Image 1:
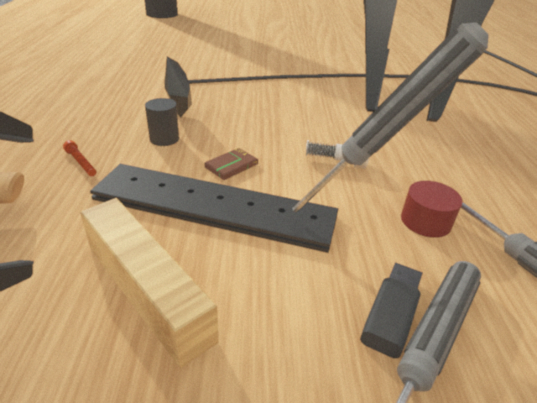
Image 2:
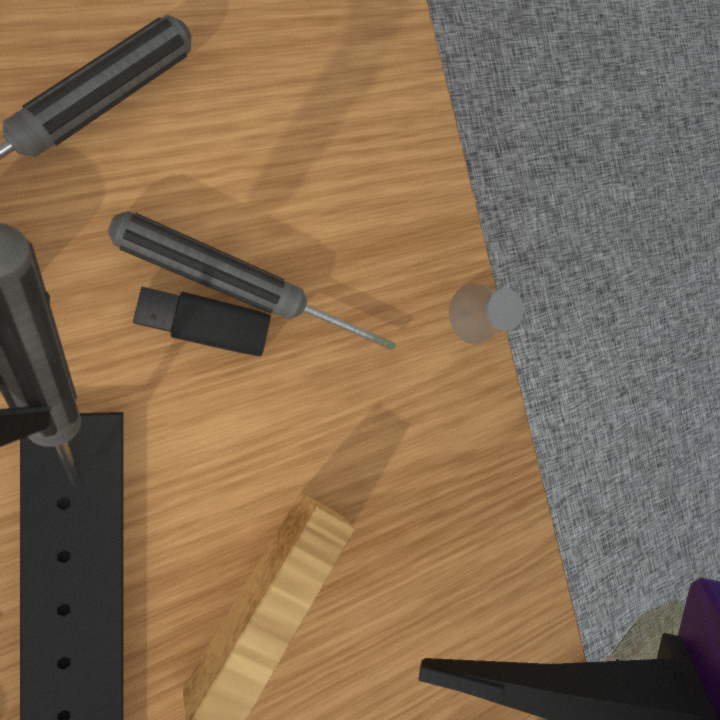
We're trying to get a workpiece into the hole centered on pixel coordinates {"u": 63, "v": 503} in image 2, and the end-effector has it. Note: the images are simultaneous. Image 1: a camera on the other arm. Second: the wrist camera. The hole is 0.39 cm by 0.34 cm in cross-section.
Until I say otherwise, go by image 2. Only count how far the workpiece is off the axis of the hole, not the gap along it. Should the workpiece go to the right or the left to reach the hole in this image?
The left
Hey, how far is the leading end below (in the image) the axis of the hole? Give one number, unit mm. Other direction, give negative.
-7
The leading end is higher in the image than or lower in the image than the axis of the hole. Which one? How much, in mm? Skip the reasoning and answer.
7 mm higher
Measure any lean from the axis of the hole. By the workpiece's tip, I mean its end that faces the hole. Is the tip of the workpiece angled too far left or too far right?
Too far right
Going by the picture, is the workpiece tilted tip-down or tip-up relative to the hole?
tip-down
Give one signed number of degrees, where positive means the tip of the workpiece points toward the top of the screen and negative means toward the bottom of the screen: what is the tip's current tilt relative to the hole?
-32
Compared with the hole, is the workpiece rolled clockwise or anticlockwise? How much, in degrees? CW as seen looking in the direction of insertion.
0 degrees
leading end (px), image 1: (294, 210)
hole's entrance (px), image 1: (281, 210)
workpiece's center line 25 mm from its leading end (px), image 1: (328, 177)
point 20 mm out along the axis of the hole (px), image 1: (284, 176)
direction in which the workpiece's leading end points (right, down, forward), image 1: [-0.56, 0.59, 0.59]
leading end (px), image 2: (77, 482)
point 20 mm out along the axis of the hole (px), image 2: (53, 521)
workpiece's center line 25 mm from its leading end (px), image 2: (63, 449)
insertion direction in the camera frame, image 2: [-0.36, 0.00, 0.93]
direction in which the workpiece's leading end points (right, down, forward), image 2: [-0.28, 0.53, 0.80]
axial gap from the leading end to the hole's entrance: 5 mm
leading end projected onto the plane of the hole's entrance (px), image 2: (79, 479)
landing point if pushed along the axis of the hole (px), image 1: (293, 218)
